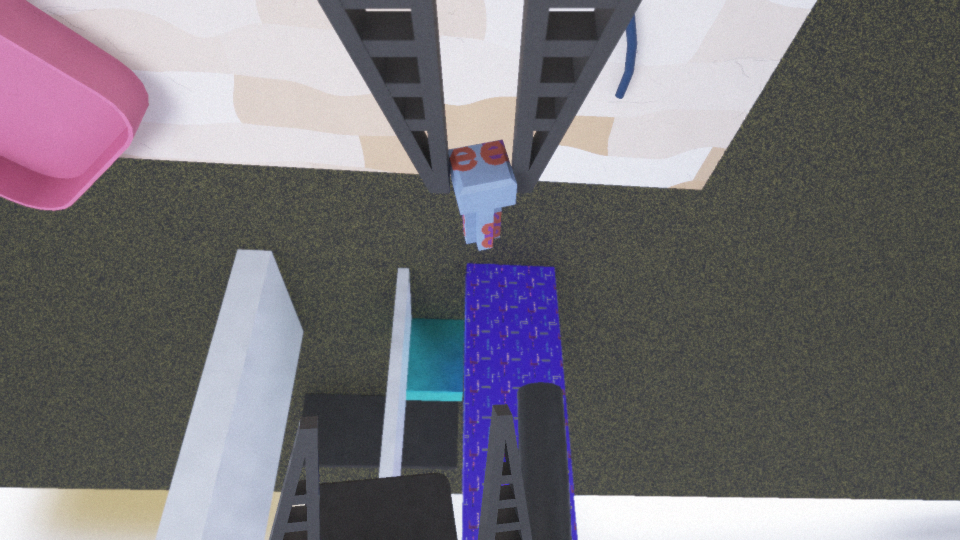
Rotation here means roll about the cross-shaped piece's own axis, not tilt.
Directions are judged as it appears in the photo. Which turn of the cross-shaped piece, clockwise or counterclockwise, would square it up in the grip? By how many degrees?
clockwise, 13°
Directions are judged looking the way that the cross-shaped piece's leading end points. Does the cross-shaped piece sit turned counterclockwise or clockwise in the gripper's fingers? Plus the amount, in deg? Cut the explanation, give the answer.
counterclockwise, 13°
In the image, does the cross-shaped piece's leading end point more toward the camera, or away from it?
away
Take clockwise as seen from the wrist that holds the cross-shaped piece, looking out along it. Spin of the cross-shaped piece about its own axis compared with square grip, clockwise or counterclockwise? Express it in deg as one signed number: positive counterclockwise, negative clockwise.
+13
